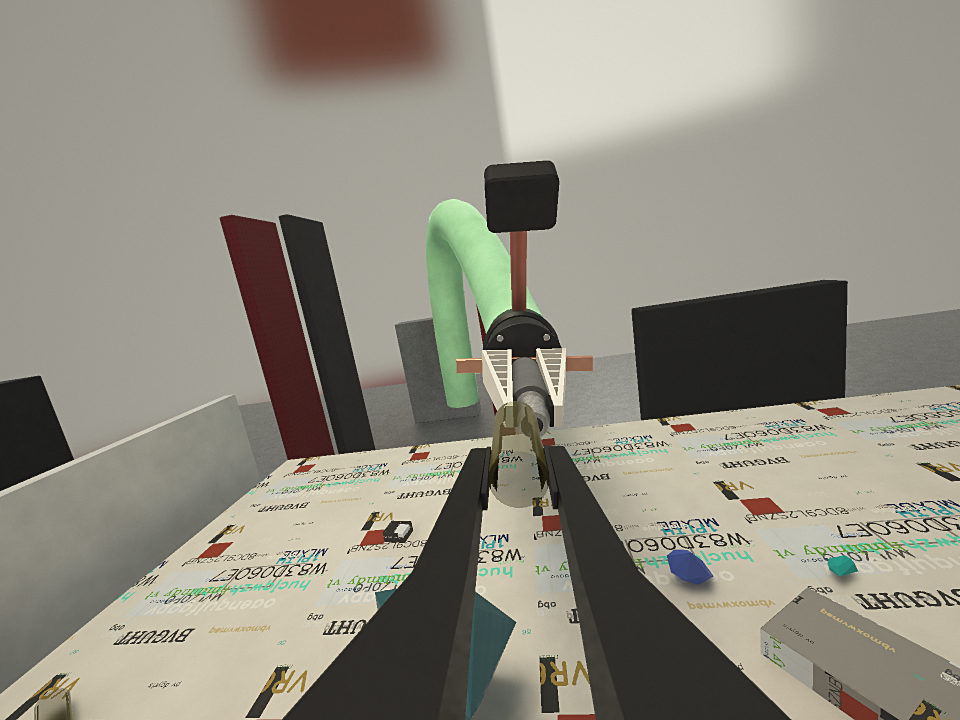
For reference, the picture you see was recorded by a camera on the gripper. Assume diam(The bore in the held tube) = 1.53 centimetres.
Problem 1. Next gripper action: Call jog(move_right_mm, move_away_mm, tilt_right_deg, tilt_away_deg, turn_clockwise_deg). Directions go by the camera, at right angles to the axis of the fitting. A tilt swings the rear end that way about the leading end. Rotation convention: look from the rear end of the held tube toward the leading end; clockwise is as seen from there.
jog(7.7, 3.1, 0, 0, 0)
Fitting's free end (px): x=534, y=425
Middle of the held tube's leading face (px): x=515, y=421
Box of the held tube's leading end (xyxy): [494, 400, 536, 441]
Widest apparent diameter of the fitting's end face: 27 px
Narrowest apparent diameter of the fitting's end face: 26 px
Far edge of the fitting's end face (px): x=535, y=438
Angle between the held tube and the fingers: 2 deg
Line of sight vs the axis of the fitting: 20 deg
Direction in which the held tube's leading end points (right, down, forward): [0.07, -0.18, 0.98]
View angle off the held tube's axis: 19 deg
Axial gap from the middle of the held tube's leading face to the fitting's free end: 1.0 mm
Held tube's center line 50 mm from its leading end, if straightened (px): x=518, y=475
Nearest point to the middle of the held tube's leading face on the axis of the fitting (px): x=534, y=426
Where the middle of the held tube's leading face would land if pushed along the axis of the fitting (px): x=515, y=420
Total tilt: 0 deg
